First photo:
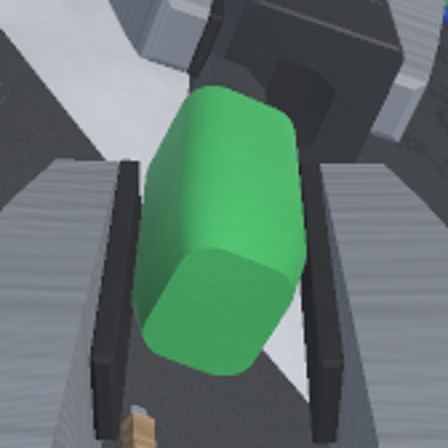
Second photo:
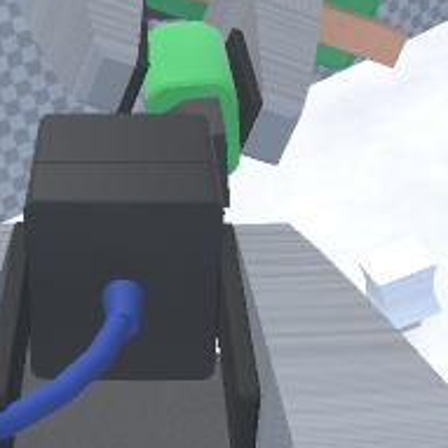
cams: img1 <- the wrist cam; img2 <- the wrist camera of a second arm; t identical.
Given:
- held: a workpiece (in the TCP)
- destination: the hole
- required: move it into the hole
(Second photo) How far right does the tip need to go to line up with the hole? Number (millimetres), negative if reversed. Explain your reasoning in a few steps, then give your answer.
Tip at (198, 173), hole at (124, 198)
Gap along the axis ≈ 6.3 mm
Pushed straight in, it lands at (201, 195)
Its miss has a component of 77.8 px right
Scale that way ≈ 7.19 px/mm
Offset = 77.8 / 7.19 = 10.8 mm
Answer: -10.8

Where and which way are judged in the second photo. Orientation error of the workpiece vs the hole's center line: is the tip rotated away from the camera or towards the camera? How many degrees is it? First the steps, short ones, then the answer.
Tip at (198, 173)
30 mm back along its center line: (187, 91)
If it were straight, that would be at (187, 91)
The difference has a component of 0.0 px towards the camera
At about 5.33 px/mm, that's 0.0 / 5.33 = 0.0 mm
Its tail end leans asin(0.0 / 30) = 0° that way
Answer: 0°

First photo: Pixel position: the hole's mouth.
(293, 109)

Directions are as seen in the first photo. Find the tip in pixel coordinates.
(220, 103)

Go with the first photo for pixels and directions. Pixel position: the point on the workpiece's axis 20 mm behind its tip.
(219, 185)

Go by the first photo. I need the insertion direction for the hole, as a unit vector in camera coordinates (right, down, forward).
[0.02, -0.33, 0.94]

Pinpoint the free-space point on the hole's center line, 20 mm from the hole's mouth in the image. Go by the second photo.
(124, 136)

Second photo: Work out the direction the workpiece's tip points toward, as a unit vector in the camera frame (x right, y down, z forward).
[-0.03, 0.33, -0.94]

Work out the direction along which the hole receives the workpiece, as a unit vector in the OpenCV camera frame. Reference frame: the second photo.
[-0.03, 0.33, -0.94]

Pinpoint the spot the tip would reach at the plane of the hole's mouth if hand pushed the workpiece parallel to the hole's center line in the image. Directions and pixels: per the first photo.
(220, 81)
